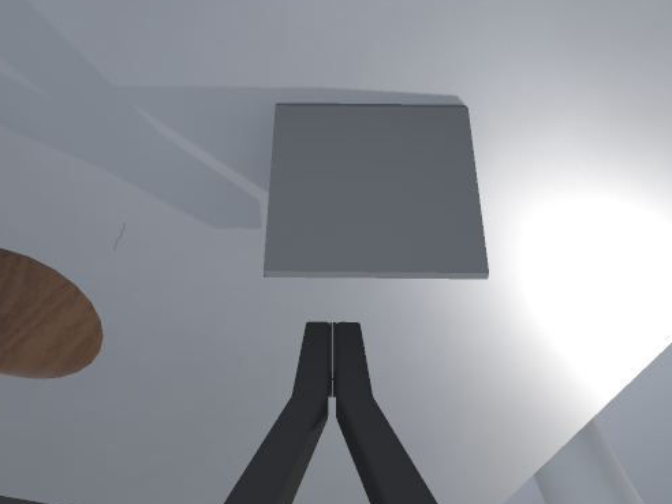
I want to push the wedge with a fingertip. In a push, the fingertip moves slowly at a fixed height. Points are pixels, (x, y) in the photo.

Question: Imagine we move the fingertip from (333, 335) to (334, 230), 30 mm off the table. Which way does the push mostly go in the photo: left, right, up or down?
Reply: up

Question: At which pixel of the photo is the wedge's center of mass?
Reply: (370, 189)

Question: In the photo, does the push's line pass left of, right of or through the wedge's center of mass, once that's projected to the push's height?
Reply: Left of it

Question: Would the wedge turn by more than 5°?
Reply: Yes.
